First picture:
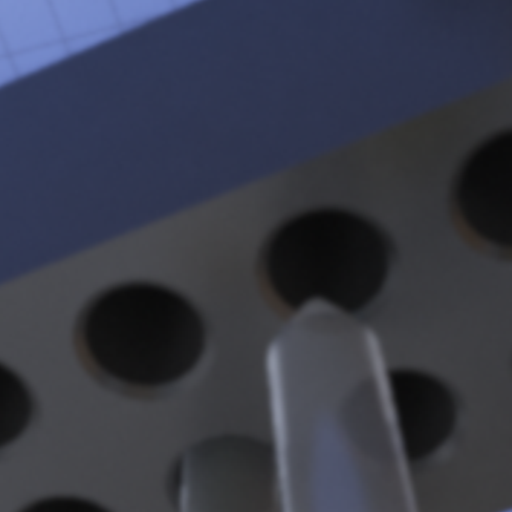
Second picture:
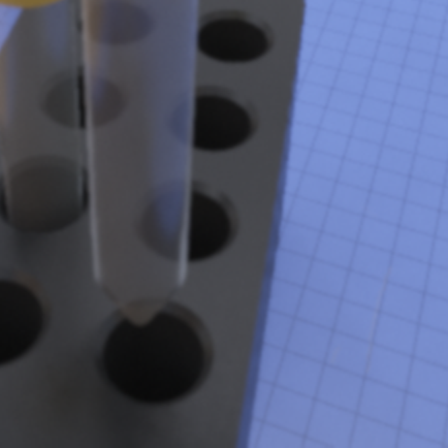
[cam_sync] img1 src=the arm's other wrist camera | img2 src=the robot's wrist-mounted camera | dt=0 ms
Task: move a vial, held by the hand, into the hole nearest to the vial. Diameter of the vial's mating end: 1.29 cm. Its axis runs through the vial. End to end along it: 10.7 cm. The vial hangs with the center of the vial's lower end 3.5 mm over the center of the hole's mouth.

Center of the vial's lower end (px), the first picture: [316, 311]
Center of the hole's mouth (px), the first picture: [328, 270]
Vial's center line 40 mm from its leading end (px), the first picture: [349, 508]
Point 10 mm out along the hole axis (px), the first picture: [332, 313]
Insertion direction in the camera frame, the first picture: [-0.08, -0.68, 0.73]
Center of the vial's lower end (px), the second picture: [139, 314]
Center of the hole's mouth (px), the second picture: [153, 349]
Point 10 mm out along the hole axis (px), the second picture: [154, 306]
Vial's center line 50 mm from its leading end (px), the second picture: [139, 67]
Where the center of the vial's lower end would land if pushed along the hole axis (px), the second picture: [139, 329]
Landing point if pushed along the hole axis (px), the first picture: [315, 296]
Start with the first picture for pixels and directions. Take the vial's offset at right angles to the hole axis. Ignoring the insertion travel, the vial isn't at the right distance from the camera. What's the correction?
Bring it closer to the camera.
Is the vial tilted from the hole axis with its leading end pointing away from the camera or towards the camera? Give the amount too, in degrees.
Away, 2 degrees
